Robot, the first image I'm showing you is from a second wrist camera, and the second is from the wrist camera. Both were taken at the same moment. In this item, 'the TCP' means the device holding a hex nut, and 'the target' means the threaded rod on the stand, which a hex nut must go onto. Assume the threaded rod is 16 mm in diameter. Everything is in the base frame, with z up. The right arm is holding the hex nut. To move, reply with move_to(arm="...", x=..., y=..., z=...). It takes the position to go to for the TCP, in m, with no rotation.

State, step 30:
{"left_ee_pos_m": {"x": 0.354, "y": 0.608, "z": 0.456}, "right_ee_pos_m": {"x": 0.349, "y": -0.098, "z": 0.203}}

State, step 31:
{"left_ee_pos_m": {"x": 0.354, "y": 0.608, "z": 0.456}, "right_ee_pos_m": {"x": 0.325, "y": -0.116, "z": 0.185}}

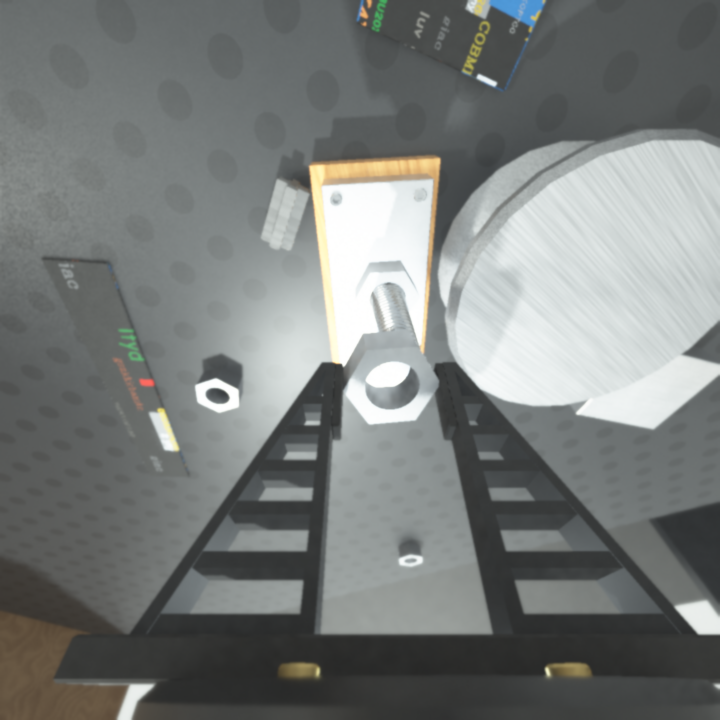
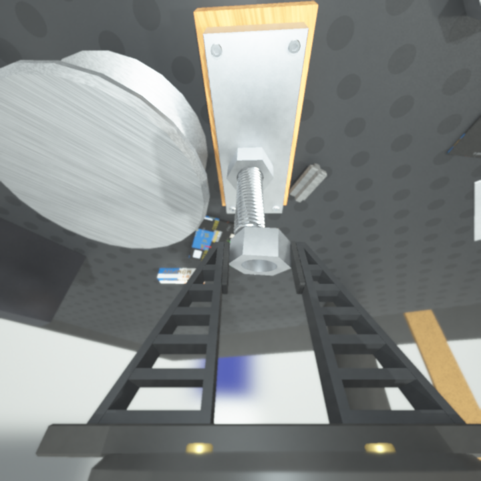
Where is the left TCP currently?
{"x": 0.354, "y": 0.608, "z": 0.456}

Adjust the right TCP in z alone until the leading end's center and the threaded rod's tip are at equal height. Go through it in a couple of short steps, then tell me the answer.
Now at {"x": 0.325, "y": -0.116, "z": 0.185}
Move by {"x": 0.000, "y": 0.000, "z": -0.003}
x: 0.325 + 0.000 = 0.325
y: -0.116 + 0.000 = -0.116
z: 0.185 - 0.003 = 0.182
Answer: move_to(arm="right", x=0.325, y=-0.116, z=0.182)

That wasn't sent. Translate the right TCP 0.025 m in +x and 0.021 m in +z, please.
move_to(arm="right", x=0.350, y=-0.116, z=0.206)

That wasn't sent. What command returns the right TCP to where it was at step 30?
move_to(arm="right", x=0.349, y=-0.098, z=0.203)
